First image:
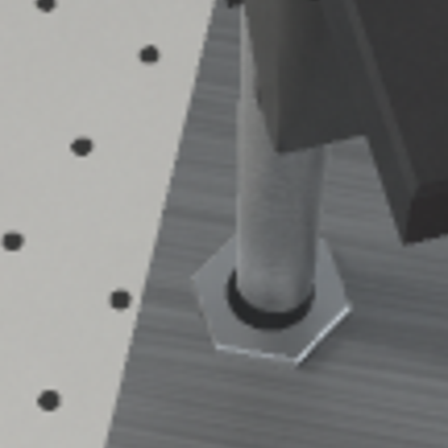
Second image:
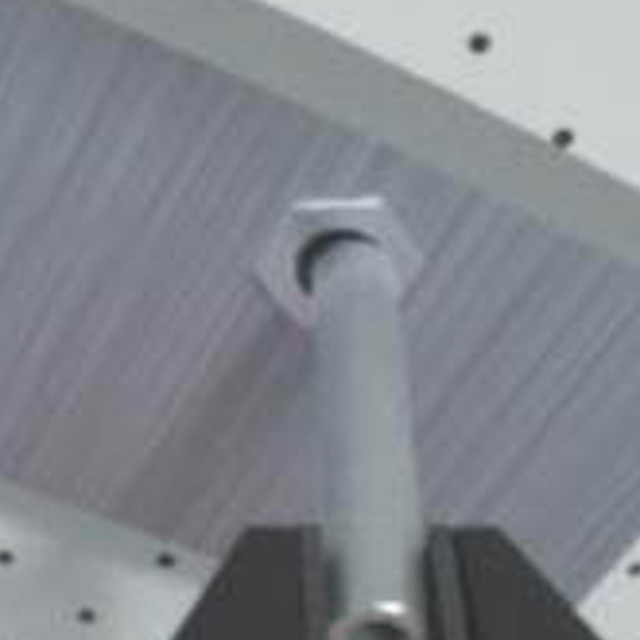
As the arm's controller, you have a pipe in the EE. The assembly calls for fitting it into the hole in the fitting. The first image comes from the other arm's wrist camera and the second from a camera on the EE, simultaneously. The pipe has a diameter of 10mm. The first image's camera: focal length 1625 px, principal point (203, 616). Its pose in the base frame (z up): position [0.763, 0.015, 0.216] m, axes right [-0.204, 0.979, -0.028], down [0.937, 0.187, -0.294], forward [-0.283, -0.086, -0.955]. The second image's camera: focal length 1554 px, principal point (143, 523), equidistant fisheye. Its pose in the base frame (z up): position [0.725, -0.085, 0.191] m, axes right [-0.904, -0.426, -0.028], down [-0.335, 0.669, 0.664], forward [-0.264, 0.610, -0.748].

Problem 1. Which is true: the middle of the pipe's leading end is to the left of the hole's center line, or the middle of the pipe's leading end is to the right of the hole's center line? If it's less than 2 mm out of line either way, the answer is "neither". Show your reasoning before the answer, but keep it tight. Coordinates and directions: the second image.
Tip at (353, 276), hole at (339, 267)
Gap along the axis ≈ 0.3 mm
Pushed straight in, it lands at (353, 274)
Its miss has a component of 12.1 px to the right
Scale that way ≈ 8.16 px/mm
Offset = 12.1 / 8.16 = 1.5 mm
Answer: neither
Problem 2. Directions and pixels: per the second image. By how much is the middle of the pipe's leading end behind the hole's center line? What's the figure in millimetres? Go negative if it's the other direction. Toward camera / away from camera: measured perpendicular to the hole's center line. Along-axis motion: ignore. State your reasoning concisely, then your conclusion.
The second image: tip at (353, 276), hole at (339, 267)
The first image: tip at (275, 277), hole at (270, 291)
Let g be the gap along the axis, d the offset away from the second image's camera, and s the offset to the right in the second image
s ≈ 1.5 mm
In the second image it looks 1.3 mm out along the axis: 0.54 g + 0.84 d - 0.01 s = 1.3
In the first image it looks 0.5 mm across the axis (right is positive): 0.89 d - 0.45 s = 0.5
Solving: g = 0.4 mm, d = 1.3 mm
Answer: 1.3
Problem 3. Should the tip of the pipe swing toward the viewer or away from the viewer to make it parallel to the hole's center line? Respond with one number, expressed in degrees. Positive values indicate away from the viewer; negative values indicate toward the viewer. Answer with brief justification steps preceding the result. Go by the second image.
Tip at (353, 276)
50 mm back along its center line: (371, 556)
If it were straight, that would be at (392, 553)
The difference has a component of 0.4 px away from the viewer
At about 7.5 px/mm, that's 0.4 / 7.5 = 0.1 mm
Its rear end leans asin(0.1 / 50) = 0° that way
Answer: 0
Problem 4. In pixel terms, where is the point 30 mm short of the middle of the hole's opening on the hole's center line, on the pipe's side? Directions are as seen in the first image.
(274, 159)
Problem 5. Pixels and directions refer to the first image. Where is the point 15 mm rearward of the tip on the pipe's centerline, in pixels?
(279, 219)
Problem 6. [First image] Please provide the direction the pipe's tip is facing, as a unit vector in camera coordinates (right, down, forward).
[0.01, 0.26, 0.97]
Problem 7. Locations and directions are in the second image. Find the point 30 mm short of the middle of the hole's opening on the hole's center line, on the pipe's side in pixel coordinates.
(360, 417)
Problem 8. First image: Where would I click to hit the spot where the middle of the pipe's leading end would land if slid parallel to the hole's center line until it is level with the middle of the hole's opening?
(274, 278)
